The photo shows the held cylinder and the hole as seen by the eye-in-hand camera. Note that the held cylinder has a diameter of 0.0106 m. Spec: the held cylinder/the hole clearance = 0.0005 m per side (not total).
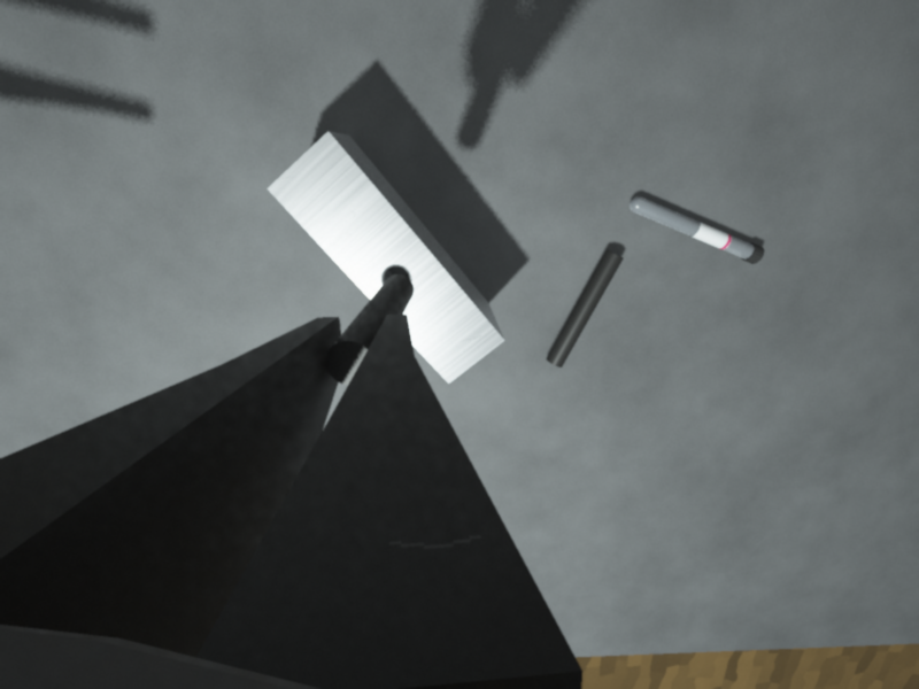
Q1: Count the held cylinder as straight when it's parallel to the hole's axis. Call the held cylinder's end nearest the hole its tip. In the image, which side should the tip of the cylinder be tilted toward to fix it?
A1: Left
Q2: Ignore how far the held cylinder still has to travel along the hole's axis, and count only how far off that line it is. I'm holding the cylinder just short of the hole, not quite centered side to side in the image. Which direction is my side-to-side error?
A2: Rightward.
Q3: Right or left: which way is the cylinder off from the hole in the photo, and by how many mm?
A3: Right, 3 mm
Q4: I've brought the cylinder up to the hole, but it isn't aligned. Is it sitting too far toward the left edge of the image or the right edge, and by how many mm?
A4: The right edge, 3 mm
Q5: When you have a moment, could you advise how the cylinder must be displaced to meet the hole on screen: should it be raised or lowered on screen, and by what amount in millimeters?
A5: Lowered, 7 mm
